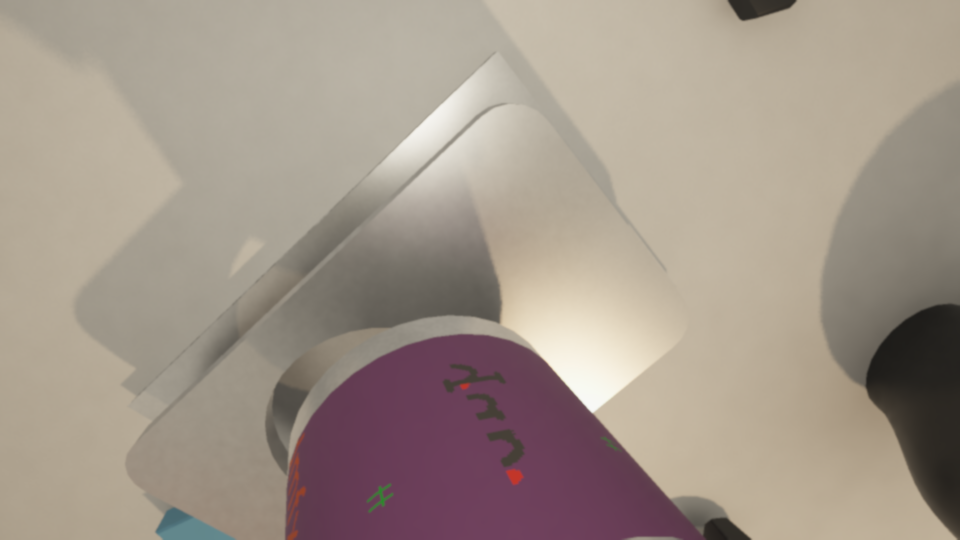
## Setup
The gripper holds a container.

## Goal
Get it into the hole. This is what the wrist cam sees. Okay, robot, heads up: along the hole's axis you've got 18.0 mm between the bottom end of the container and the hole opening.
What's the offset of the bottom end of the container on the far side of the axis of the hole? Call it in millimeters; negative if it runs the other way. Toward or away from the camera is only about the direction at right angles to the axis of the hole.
-12.6

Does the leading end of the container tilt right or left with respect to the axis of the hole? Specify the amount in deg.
Left, 10 degrees

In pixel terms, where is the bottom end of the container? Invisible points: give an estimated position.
[431, 430]

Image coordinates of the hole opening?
[383, 426]

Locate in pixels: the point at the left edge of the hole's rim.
[265, 434]

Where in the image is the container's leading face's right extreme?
[540, 409]

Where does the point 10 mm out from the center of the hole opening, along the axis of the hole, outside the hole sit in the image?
[381, 457]

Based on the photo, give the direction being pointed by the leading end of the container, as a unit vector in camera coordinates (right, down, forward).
[-0.34, -0.35, 0.87]

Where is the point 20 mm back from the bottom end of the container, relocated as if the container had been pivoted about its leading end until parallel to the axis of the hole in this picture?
[440, 522]

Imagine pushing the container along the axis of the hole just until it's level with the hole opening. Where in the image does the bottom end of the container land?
[426, 376]
